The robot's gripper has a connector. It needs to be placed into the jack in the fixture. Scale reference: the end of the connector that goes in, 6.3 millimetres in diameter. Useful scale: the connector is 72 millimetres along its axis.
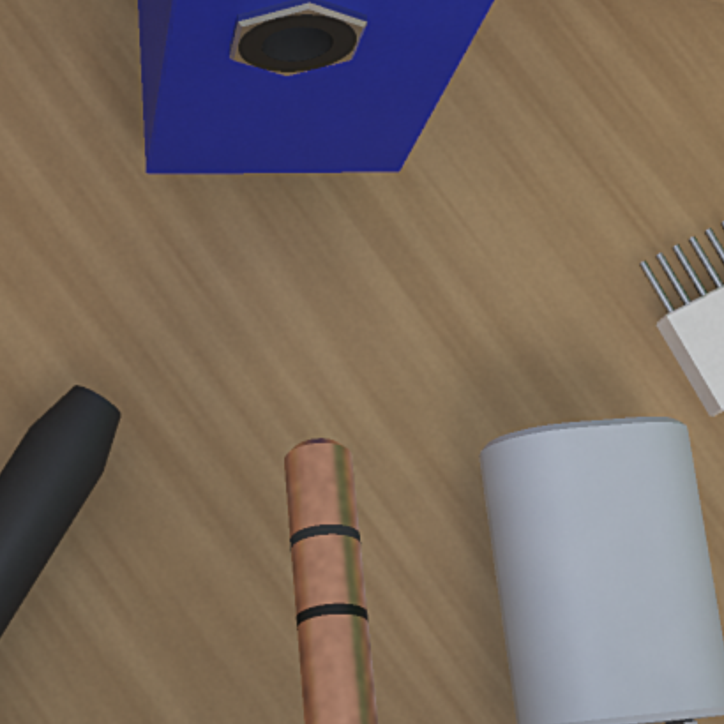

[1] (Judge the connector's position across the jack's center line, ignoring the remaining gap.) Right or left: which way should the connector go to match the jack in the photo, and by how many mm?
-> Right, 0.8 mm
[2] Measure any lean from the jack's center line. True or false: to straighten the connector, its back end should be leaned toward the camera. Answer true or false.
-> false
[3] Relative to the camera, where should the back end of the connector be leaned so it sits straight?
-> Away from the camera
